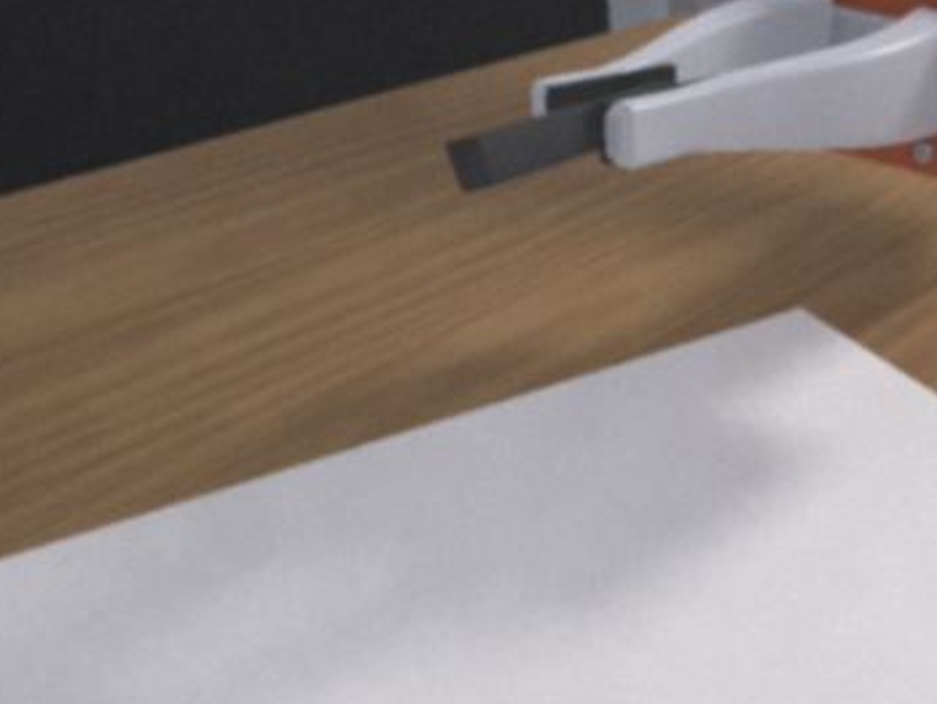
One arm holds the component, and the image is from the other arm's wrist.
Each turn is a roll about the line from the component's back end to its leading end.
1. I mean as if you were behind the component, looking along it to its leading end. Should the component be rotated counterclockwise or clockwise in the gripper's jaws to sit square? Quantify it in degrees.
counterclockwise, 19.8°
